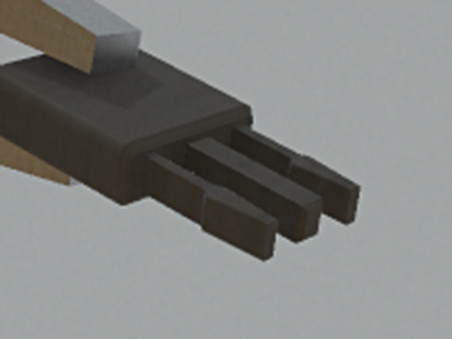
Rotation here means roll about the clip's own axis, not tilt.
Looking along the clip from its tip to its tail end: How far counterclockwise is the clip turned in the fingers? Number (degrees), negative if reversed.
+10
